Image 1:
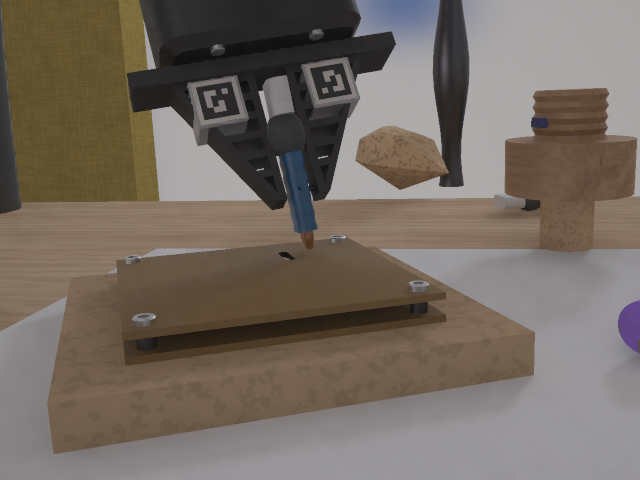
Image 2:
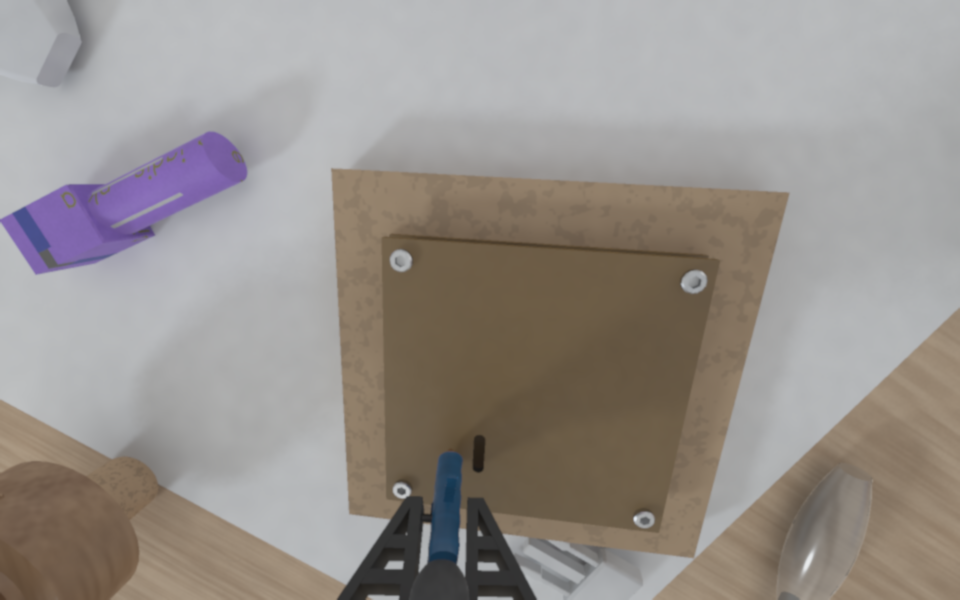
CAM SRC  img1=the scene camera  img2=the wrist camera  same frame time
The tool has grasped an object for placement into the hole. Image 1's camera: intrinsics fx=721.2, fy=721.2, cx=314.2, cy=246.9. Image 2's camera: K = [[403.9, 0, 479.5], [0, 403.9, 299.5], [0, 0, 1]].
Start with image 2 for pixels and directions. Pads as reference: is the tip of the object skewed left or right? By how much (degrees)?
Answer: 0°

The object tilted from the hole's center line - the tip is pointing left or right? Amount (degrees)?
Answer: left, 8°

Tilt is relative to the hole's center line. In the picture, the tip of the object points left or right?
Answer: left

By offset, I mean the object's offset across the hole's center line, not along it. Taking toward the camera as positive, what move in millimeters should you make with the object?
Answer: 2 mm

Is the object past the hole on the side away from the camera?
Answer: Yes

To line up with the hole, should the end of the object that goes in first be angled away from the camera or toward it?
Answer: away

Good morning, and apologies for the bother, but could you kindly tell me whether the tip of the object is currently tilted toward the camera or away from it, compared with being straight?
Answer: Toward

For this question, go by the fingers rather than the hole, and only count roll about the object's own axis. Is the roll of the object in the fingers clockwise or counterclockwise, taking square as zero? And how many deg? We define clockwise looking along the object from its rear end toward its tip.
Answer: clockwise, 6°

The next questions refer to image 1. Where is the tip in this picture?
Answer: (309, 248)

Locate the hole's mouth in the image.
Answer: (286, 255)

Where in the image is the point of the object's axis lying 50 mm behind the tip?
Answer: (279, 102)

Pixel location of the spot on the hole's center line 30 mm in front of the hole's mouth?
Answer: (281, 166)

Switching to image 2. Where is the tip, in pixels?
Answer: (449, 457)

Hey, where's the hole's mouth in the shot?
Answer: (478, 454)

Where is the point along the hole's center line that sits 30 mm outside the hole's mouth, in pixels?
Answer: (464, 539)

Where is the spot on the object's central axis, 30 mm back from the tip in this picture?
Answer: (442, 561)

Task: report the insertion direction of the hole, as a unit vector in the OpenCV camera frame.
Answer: [0.10, -0.28, 0.95]

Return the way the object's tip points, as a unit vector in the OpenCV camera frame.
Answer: [-0.01, -0.44, 0.90]

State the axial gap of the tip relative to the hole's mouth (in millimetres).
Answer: 2 mm

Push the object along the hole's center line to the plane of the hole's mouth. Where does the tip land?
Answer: (450, 453)

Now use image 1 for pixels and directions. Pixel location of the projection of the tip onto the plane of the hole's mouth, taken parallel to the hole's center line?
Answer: (309, 252)

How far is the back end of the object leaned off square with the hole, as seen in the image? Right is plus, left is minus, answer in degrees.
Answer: -9°

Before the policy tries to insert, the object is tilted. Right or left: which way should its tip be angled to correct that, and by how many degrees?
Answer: Left, 9 degrees

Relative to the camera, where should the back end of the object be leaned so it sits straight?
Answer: Toward the camera

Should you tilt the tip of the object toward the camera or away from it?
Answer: away
